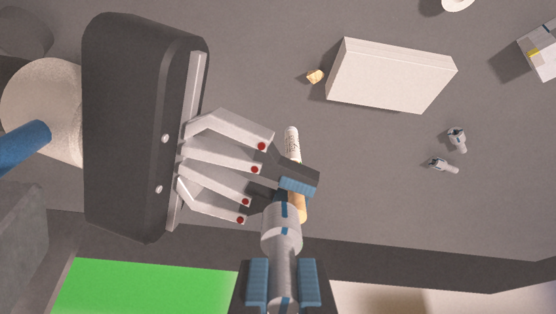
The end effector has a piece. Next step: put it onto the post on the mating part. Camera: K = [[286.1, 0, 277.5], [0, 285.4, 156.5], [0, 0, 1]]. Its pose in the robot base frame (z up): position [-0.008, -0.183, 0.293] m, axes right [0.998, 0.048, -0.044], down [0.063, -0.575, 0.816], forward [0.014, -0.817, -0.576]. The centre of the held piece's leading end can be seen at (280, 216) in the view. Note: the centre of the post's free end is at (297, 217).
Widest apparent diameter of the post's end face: 18 px
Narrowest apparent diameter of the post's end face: 15 px
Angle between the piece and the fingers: 1.4 degrees
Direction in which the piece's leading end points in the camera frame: [-0.01, -0.42, 0.91]
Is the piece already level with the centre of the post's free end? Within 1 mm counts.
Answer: Yes
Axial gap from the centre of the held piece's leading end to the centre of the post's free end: 0 mm
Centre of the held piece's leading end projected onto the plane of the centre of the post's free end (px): (280, 216)
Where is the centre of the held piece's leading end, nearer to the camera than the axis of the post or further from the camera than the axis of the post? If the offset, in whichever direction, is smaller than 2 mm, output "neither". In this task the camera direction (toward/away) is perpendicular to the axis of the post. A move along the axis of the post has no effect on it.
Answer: neither
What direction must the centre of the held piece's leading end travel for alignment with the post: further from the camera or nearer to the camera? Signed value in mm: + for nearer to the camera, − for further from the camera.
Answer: -1
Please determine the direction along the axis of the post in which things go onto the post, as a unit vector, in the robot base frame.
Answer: [0.00, -0.49, -0.87]
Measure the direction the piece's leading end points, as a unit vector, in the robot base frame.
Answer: [-0.02, -0.50, -0.86]
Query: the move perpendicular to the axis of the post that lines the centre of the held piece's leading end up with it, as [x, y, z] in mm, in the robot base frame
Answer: [9.1, 0.1, 0.0]
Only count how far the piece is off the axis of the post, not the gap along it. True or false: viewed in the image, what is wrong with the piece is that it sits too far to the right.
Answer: False
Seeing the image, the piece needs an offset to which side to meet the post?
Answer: The right
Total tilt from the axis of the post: 1.4 degrees
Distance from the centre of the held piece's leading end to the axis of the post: 9 mm
